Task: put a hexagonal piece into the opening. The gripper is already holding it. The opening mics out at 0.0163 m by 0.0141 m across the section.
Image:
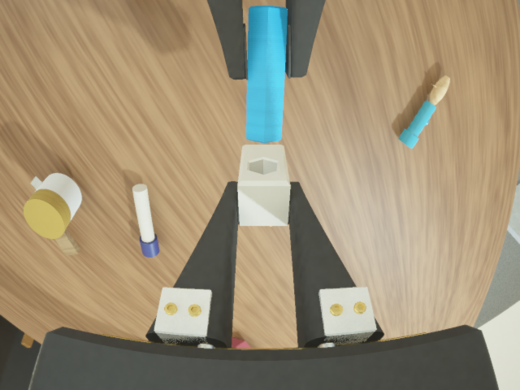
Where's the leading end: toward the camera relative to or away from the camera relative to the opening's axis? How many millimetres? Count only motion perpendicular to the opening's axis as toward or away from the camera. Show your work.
Leading end at [263, 137], opening at [263, 165]
Gap along the axis ≈ 23.3 mm
Pushed straight in, it lands at [263, 186]
Its miss has a component of 20.7 px toward the camera
Scale that way ≈ 1.1 px/mm
Offset = 20.7 / 1.1 = 18.8 mm
So: Toward, 18.8 mm
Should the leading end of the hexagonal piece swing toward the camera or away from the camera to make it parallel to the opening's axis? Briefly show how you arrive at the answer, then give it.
If it were straight, the hexagonal piece would be seen about 66° from end-on
It's seen about 72° from end-on
Its tail end leans 72 - 66 = 6° away from the camera, so its leading end points toward the camera
So: Away
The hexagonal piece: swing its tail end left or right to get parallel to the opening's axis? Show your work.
Leading end at [263, 137]
50 mm back along its center line: [267, 11]
If it were straight, that would be at [264, 10]
The difference has a component of 3.7 px right
At about 2.83 px/mm, that's 3.7 / 2.83 = 1.3 mm
Its tail end leans asin(1.3 / 50) = 1° that way, so its leading end points left
So: Left
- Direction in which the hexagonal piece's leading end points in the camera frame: [-0.03, 0.87, 0.49]
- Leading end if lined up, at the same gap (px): [263, 121]
